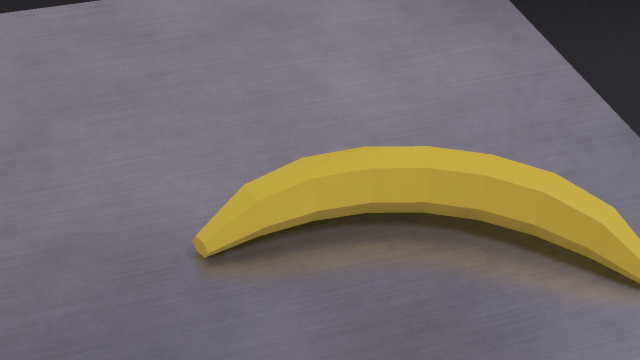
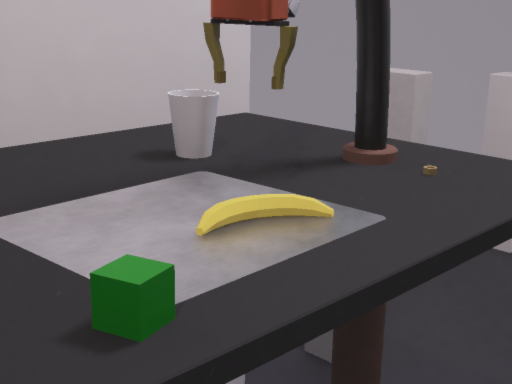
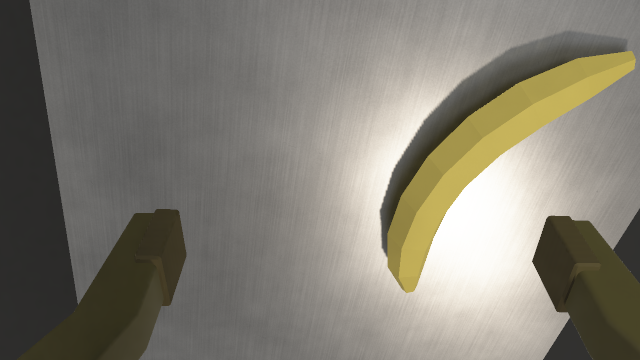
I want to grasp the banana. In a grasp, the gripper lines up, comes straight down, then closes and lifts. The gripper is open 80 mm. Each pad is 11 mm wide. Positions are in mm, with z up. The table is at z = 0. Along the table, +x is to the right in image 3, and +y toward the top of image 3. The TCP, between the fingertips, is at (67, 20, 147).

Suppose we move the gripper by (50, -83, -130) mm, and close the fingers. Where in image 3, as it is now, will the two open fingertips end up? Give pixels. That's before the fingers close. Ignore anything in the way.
(358, 195) and (509, 197)

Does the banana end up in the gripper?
No.
